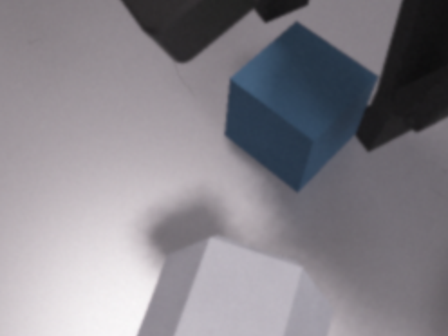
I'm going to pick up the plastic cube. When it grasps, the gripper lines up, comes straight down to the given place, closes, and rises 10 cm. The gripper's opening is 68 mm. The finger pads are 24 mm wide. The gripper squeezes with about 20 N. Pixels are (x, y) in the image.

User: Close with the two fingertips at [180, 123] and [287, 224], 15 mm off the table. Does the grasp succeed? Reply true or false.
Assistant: false
